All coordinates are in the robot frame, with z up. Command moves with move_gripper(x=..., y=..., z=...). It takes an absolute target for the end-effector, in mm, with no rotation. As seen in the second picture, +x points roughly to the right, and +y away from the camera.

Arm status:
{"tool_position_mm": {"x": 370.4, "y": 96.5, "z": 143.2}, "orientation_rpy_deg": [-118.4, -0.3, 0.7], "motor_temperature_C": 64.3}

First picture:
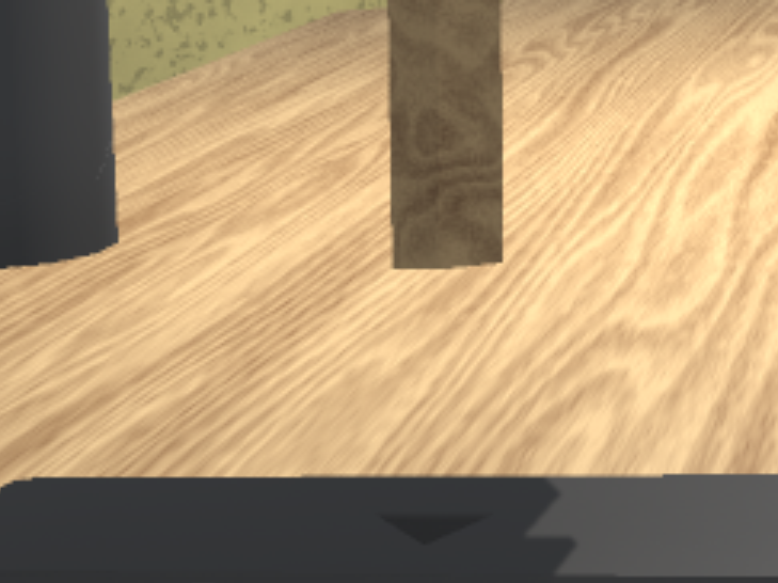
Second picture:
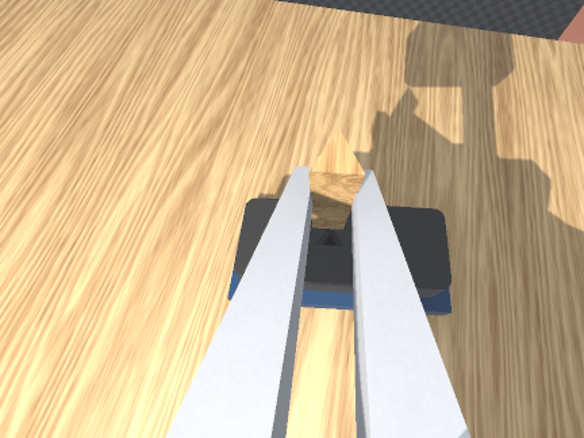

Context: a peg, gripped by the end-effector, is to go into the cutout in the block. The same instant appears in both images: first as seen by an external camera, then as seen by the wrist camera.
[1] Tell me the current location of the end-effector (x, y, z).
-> {"x": 370.4, "y": 96.5, "z": 143.2}
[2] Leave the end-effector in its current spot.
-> move_gripper(x=370.4, y=96.5, z=143.2)
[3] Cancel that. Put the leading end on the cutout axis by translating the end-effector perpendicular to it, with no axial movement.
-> move_gripper(x=371.6, y=98.6, z=143.2)
